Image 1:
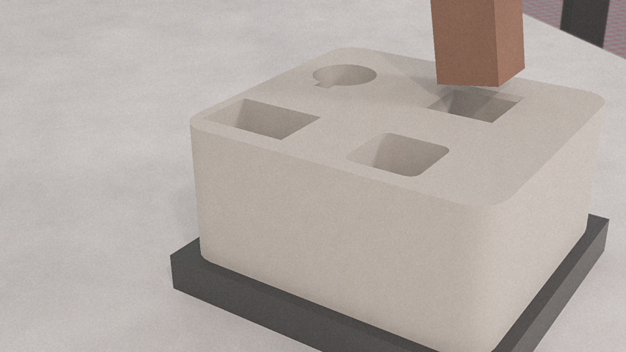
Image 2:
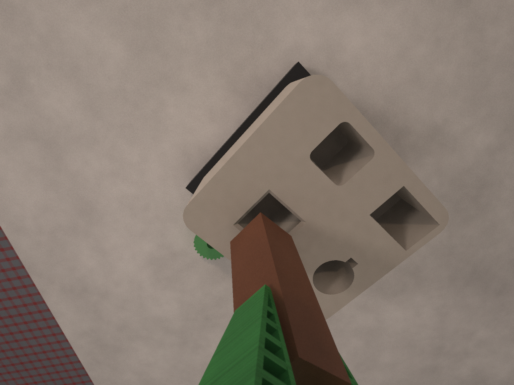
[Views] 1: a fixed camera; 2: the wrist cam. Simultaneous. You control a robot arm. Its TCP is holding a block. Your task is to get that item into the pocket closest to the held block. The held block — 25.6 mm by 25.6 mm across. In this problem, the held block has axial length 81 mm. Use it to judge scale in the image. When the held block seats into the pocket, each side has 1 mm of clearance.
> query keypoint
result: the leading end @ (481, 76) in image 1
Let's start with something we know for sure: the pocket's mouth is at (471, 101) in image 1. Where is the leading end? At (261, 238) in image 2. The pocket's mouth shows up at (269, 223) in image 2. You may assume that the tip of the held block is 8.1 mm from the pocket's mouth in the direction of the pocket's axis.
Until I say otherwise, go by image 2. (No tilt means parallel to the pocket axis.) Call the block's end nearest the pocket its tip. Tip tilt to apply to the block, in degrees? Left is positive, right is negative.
-6°
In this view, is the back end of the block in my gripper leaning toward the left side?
No
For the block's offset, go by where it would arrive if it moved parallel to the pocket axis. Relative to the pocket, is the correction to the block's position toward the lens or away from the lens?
Toward the lens
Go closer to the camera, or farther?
Closer.
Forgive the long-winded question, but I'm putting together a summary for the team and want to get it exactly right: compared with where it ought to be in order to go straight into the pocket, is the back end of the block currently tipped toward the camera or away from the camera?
Away
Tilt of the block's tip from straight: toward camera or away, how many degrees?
Toward, 7°
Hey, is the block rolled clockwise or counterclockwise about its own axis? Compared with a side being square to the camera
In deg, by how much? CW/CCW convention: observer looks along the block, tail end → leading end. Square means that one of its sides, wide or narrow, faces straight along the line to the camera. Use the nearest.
counterclockwise, 36°
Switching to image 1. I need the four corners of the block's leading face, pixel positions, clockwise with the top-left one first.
(437, 84), (465, 66), (524, 68), (498, 87)
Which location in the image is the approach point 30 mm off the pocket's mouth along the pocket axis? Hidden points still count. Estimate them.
(476, 26)
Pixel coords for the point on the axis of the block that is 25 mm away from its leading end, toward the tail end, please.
(477, 13)
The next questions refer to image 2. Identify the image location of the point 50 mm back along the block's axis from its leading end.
(277, 309)
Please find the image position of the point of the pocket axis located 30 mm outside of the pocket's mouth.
(273, 251)
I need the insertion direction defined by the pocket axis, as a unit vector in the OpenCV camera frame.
[-0.01, -0.34, 0.94]
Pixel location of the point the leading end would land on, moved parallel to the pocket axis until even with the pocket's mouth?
(260, 232)
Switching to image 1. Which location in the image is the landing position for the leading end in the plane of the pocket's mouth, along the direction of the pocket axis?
(479, 95)
